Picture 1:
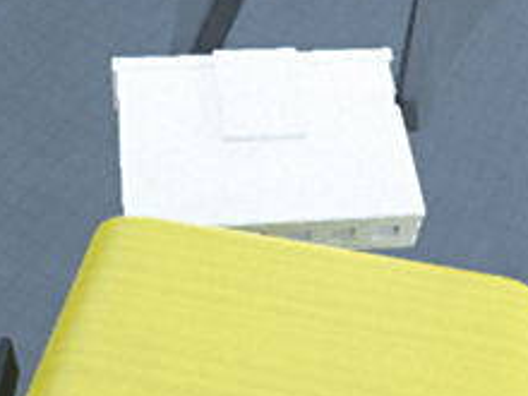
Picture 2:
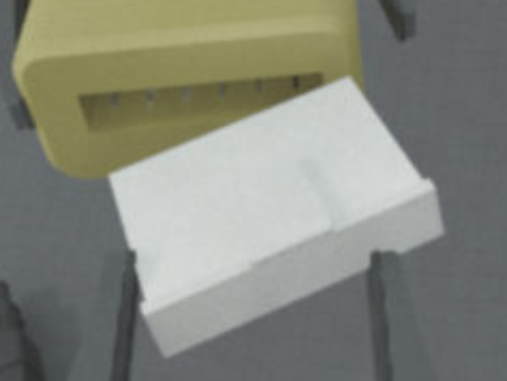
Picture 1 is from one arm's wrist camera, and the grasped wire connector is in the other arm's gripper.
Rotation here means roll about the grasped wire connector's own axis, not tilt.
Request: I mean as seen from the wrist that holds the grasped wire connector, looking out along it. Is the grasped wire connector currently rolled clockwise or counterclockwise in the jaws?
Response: Counterclockwise
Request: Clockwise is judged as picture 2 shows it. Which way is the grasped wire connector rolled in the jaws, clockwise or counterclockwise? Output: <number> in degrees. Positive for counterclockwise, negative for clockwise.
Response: 15
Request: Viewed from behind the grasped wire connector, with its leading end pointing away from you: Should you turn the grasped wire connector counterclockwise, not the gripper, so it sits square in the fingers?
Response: No
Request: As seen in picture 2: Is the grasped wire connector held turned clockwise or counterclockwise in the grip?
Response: Counterclockwise
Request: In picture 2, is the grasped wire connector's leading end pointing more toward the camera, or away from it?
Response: Away
